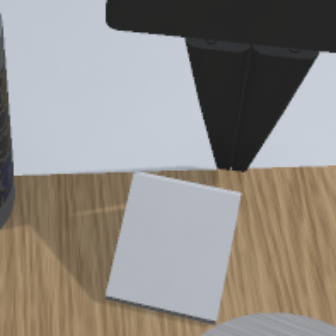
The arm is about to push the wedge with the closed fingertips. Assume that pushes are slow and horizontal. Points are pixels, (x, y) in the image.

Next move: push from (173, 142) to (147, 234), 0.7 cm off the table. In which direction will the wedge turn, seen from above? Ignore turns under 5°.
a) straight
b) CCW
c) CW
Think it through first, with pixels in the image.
In the image, it goes mostly down.
The center of mass is at (176, 238).
The push's line passes left of the center of mass.
Pushing down, left of the center of mass, turns it counterclockwise.
Answer: b
